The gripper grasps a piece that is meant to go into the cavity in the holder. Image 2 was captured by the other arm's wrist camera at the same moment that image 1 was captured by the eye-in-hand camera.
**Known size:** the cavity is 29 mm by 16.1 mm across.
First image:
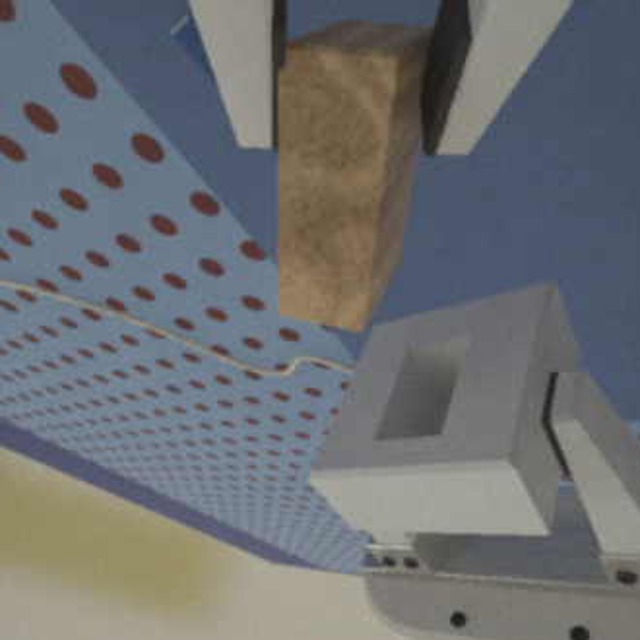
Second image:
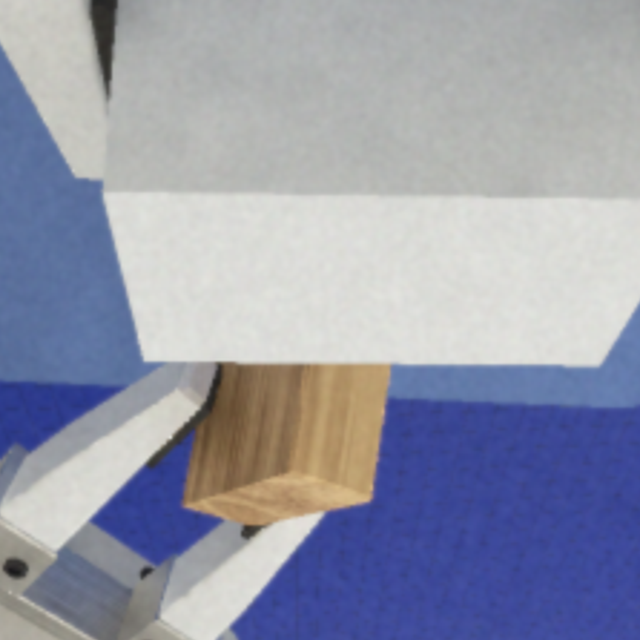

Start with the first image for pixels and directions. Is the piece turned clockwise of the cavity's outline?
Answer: No.

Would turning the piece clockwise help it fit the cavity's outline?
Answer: Yes.

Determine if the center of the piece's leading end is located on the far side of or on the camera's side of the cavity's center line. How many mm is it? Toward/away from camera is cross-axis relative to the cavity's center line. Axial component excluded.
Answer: Camera's side, 4.3 mm

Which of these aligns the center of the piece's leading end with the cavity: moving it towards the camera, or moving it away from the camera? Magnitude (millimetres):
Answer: Away, 4.3 mm

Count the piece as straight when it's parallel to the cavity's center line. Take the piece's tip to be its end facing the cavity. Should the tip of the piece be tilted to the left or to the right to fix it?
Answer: The tip should be tilted to the right.

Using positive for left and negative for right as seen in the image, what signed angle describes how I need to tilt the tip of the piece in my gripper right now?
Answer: -34°

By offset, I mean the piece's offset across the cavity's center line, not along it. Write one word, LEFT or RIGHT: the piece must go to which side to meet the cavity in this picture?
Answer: RIGHT

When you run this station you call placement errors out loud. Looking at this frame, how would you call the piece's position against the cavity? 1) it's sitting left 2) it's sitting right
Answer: 1

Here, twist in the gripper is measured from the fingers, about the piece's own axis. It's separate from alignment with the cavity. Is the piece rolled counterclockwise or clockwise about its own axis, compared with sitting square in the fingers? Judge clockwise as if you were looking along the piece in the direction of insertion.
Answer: Clockwise

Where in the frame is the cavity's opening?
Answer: (422, 388)

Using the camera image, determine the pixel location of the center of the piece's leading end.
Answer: (343, 289)

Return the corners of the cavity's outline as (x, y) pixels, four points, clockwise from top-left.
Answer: (407, 349), (470, 336), (440, 435), (373, 441)

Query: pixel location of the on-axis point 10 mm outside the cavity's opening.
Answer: (403, 356)

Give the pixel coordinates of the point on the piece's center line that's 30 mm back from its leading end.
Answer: (360, 98)

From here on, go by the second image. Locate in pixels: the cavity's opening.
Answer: (367, 195)

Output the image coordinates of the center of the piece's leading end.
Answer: (346, 396)

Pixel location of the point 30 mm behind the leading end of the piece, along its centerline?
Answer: (249, 436)

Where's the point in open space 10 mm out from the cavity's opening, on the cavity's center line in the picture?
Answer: (359, 258)

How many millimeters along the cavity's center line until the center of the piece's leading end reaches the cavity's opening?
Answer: 32.5 mm

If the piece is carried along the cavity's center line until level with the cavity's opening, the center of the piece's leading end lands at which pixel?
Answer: (370, 233)

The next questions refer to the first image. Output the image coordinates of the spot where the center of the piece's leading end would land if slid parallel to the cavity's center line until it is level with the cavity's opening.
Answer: (416, 406)

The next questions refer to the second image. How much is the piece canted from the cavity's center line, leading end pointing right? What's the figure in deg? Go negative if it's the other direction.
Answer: 32

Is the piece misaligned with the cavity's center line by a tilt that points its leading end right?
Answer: Yes
